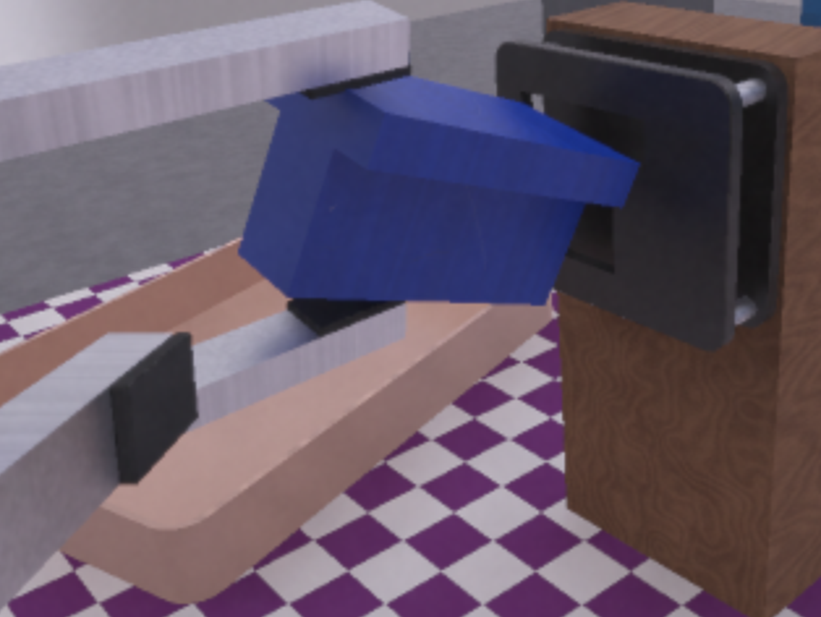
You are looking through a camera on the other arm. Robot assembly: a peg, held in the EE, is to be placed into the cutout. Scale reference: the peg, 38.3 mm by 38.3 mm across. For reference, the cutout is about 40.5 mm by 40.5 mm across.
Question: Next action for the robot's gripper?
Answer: Swing the peg's rear end 19° toward the bottom of the picture and 12° to the far side, pivoting on its tip. Roll it 10° counterclockwise, as seen from its rear end. Shift the peg 3 mm toward the top of the picture and 7 mm to the far side. Then slide it straight in.
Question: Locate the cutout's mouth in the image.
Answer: [581, 186]
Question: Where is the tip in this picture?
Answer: [548, 211]
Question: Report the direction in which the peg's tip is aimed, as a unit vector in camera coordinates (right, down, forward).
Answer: [0.66, 0.04, 0.75]
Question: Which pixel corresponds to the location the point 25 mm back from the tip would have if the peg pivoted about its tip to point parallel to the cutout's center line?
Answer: [462, 244]
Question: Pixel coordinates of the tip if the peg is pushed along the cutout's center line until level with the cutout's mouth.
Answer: [603, 190]
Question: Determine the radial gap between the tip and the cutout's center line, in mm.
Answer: 7
